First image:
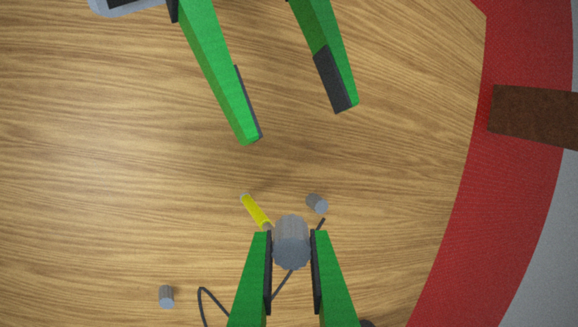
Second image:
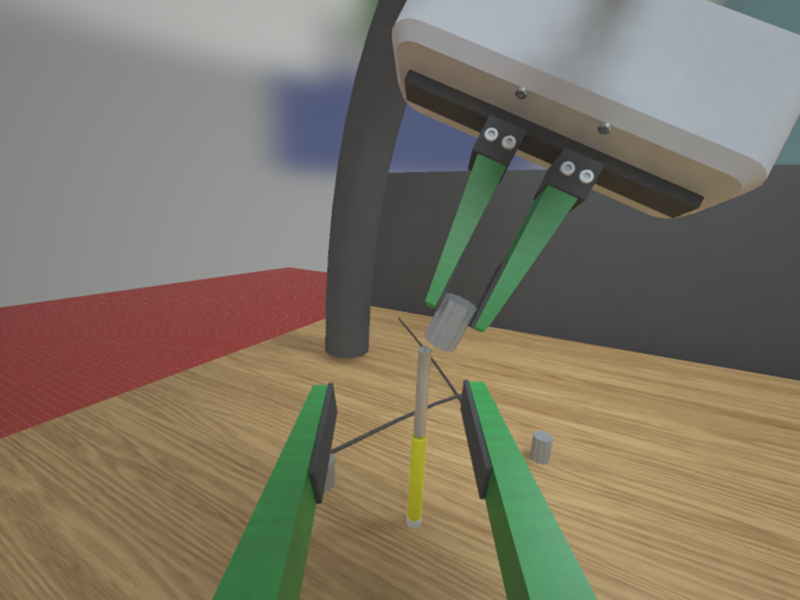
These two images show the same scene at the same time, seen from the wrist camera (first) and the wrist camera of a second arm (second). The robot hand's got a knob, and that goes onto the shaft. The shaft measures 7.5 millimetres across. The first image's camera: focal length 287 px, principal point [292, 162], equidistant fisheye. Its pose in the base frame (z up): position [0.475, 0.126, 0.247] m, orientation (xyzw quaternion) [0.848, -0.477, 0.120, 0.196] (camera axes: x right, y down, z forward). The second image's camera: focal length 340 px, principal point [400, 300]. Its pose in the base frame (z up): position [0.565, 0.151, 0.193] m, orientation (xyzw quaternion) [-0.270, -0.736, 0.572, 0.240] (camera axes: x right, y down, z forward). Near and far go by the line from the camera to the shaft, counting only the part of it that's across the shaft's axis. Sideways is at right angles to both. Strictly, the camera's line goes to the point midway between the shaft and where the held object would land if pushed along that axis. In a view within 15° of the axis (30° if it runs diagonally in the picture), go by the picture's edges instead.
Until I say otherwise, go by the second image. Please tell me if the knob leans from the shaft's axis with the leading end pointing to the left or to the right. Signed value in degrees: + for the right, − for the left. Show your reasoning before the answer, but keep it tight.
Leading end at [439, 342]
20 mm back along its center line: [459, 304]
If it were straight, that would be at [442, 299]
The difference has a component of 17.1 px to the right
At about 2.28 px/mm, that's 17.1 / 2.28 = 7.5 mm
Its tail end leans asin(7.5 / 20) = 22° that way, so its leading end points to the left
Answer: -22

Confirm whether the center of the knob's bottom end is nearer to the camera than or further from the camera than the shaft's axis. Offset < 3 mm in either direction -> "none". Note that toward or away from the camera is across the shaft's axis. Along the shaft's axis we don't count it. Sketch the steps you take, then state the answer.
The second image: leading end at [439, 342], shaft at [425, 347]
The first image: leading end at [290, 229], shaft at [298, 266]
Let g be the gap along the axis, d the offset away from the second image's camera, and s the offset to the right in the second image
s ≈ 7.1 mm
In the second image it looks 2.8 mm out along the axis: 0.93 g + 0.36 d - 0.01 s = 2.8
In the first image it looks -15.6 mm out along the axis: 0.66 g + 0.68 d - 0.3 s = -15.6
Solving: g = 17.2 mm, d = -36.5 mm
Answer: nearer
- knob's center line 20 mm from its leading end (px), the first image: [291, 252]
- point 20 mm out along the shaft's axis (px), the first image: [314, 286]
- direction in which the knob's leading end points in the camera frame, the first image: [-0.01, -0.23, 0.97]
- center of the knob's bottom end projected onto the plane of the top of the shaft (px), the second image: [436, 375]
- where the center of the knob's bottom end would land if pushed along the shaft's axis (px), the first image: [278, 215]
